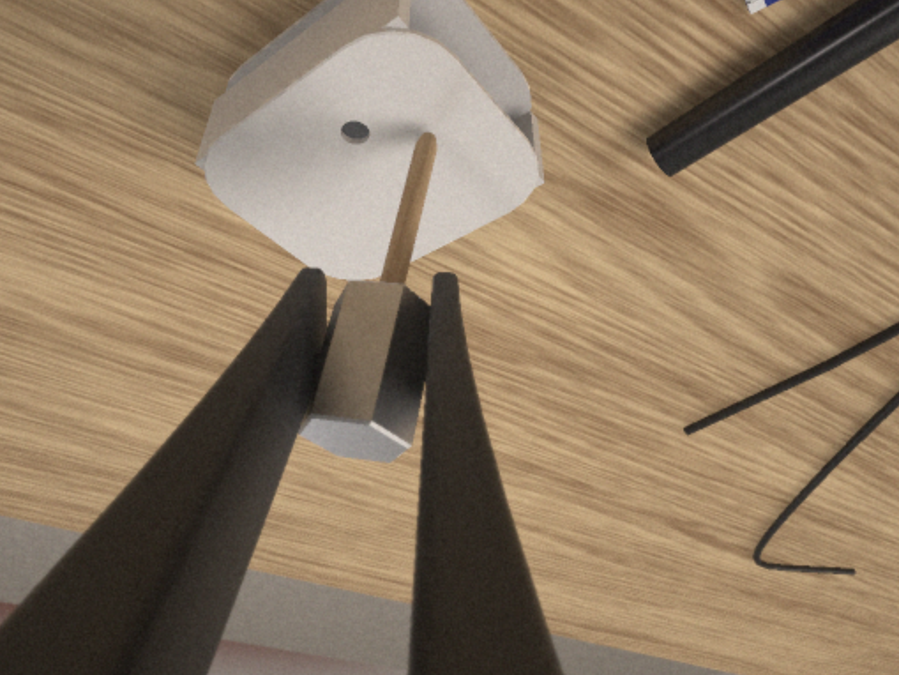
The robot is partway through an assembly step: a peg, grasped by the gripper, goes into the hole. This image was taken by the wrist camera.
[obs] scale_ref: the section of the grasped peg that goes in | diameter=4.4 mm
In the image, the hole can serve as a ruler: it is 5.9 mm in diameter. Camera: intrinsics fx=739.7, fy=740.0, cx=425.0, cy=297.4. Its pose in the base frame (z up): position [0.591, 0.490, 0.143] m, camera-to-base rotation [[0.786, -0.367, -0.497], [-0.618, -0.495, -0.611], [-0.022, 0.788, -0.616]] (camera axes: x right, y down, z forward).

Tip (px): [428, 137]
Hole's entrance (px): [355, 132]
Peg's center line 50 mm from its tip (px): [372, 360]
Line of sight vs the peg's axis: 46.9 degrees
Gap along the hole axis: 2.0 mm
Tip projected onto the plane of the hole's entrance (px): [428, 130]
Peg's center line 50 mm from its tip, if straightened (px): [422, 347]
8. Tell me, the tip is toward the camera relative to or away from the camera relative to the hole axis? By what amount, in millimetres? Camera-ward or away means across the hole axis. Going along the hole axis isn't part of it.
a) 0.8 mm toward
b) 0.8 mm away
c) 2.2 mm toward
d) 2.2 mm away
c
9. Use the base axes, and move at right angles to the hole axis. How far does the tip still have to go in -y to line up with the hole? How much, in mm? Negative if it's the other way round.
-8.5
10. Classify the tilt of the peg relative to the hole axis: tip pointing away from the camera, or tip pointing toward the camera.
Toward
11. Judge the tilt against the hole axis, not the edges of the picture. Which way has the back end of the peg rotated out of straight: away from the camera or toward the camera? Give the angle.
Away from the camera, 7.1°
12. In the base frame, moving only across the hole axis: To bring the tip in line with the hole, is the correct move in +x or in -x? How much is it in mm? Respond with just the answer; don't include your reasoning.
-x, 12.1 mm
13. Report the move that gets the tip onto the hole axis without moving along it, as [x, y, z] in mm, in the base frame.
[-12.1, 8.5, 0.0]
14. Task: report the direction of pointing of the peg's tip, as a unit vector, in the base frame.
[0.19, -0.02, -0.98]
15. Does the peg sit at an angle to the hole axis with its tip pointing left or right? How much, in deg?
Right, 8.7 degrees
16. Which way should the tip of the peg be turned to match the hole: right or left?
Left
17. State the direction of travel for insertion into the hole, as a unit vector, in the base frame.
[0.00, 0.00, -1.00]
